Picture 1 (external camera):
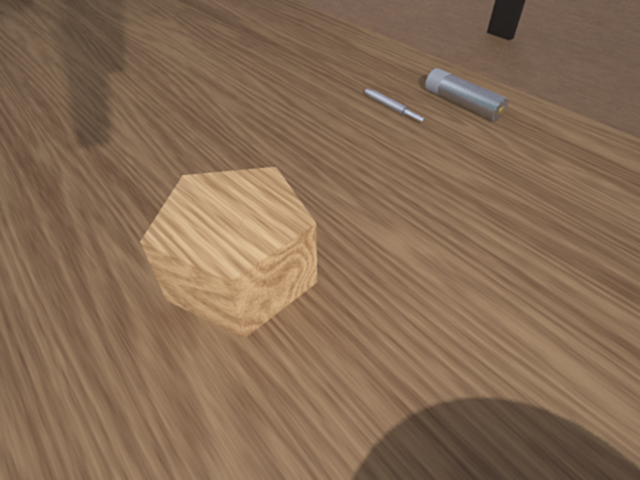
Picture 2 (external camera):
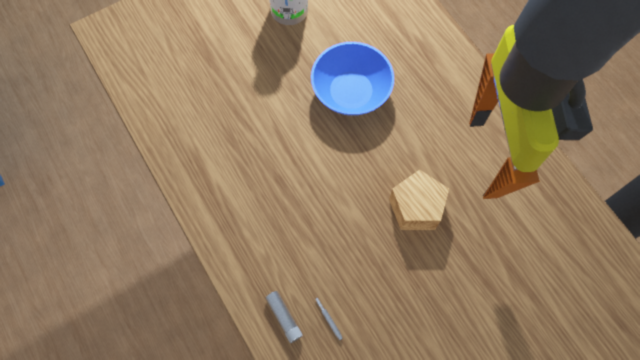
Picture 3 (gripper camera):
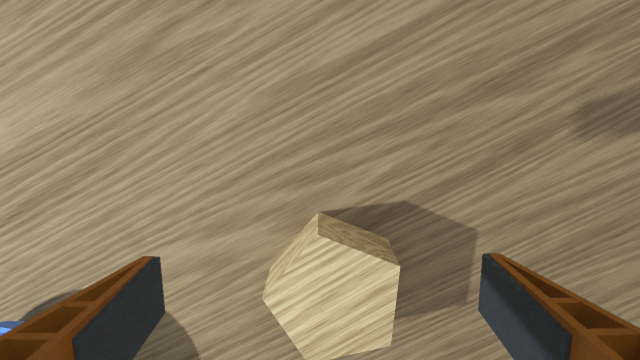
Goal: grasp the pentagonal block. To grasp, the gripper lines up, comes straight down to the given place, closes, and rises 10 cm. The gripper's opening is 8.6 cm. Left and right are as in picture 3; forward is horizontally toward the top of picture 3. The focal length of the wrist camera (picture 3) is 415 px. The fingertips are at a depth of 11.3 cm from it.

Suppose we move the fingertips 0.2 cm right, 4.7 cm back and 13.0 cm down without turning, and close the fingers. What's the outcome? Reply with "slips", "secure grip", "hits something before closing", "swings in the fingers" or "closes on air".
secure grip
